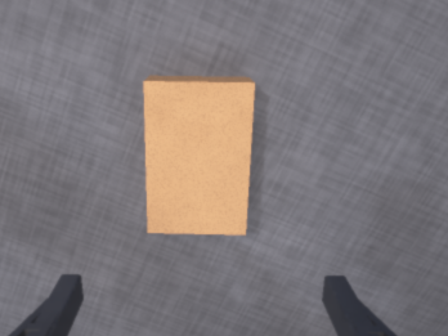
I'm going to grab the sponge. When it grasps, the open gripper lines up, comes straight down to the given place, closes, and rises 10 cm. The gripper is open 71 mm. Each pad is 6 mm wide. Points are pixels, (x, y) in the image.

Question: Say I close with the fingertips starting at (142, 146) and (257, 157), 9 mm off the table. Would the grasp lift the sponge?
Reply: Yes
